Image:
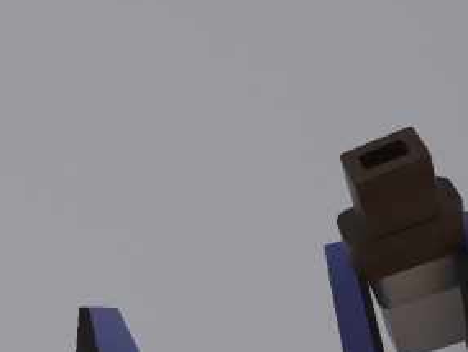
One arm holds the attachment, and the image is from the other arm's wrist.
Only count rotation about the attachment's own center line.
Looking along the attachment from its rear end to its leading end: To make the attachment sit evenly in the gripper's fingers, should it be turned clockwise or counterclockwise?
counterclockwise
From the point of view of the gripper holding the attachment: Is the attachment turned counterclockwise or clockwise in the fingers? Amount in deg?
clockwise, 8 degrees
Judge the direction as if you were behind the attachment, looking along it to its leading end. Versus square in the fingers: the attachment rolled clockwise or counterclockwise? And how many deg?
clockwise, 8 degrees
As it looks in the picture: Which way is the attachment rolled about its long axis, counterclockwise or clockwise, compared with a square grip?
counterclockwise
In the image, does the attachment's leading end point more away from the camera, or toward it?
toward
